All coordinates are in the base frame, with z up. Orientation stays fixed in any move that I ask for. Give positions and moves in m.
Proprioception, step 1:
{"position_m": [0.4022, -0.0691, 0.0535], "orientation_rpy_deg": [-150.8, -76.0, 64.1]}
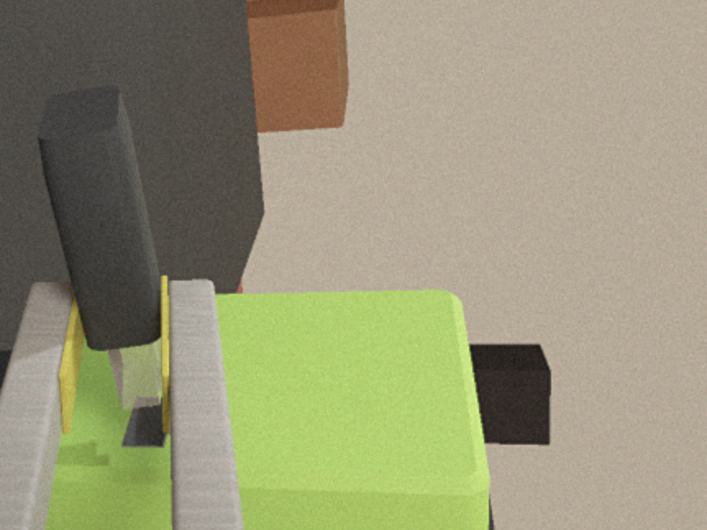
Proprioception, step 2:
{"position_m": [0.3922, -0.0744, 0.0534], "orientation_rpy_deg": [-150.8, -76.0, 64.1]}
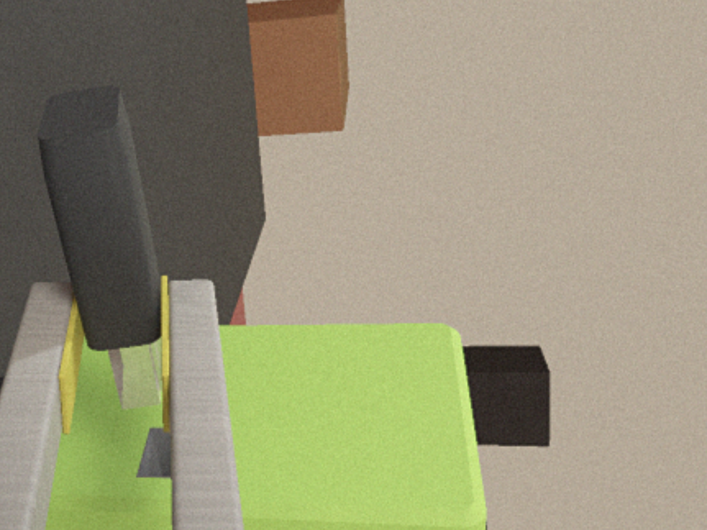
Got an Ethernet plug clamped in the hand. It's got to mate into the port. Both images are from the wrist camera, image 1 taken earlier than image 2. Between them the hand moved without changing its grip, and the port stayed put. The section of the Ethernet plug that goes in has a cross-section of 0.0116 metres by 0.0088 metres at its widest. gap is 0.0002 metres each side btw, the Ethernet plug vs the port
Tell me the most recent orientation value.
[-150.8, -76.0, 64.1]
